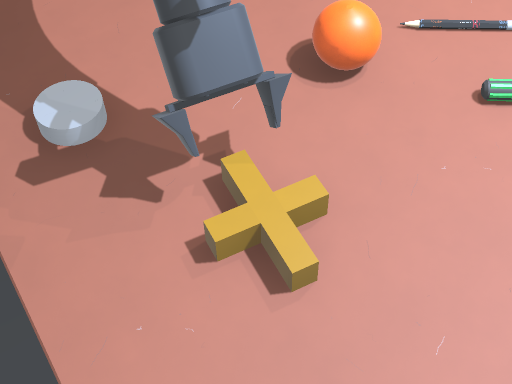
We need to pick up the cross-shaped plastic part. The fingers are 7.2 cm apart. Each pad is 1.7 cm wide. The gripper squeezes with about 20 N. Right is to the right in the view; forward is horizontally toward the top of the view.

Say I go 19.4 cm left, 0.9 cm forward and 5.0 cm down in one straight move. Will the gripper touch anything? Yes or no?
Yes
